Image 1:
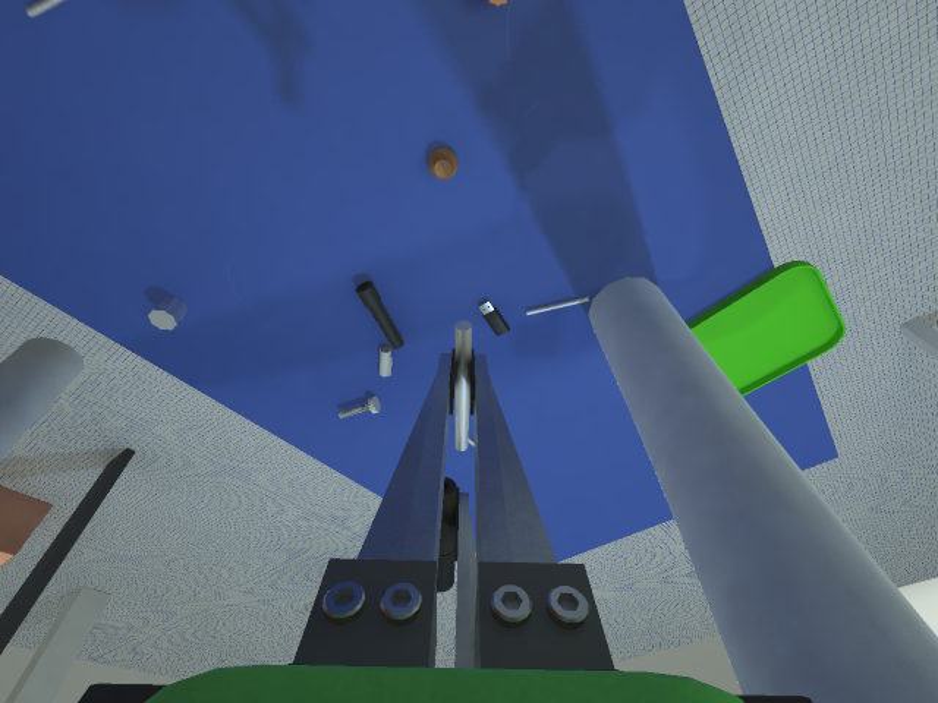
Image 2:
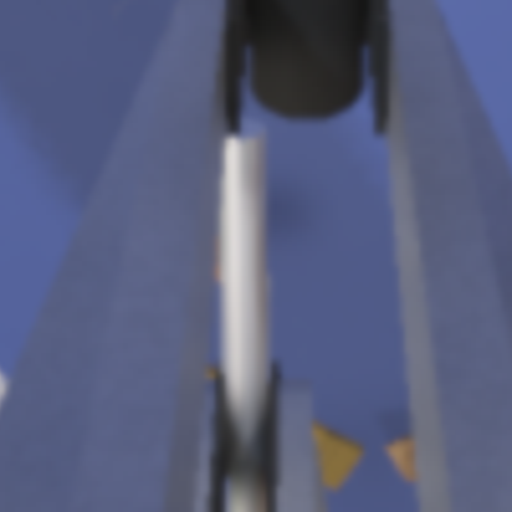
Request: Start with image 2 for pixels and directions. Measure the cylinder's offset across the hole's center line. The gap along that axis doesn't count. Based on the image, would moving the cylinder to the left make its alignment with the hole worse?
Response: Yes

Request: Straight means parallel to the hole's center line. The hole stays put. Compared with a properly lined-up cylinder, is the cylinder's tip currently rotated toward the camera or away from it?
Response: The tip is rotated 16° away from the camera.

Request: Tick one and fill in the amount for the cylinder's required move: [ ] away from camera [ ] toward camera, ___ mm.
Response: Toward camera, 9 mm

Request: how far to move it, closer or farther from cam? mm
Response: closer, 9 mm

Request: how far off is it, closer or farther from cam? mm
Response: farther, 9 mm
